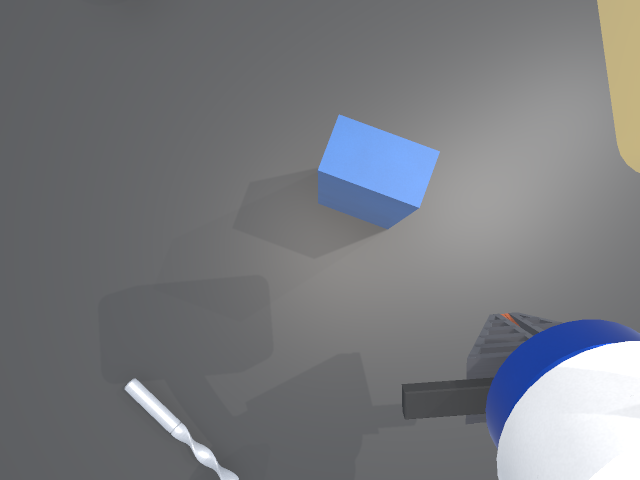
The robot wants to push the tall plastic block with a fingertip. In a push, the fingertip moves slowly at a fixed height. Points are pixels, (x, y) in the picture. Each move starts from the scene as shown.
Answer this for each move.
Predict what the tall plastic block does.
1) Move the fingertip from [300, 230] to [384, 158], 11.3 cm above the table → It starts to tip over.
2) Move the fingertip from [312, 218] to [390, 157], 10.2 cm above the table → It starts to tip over.
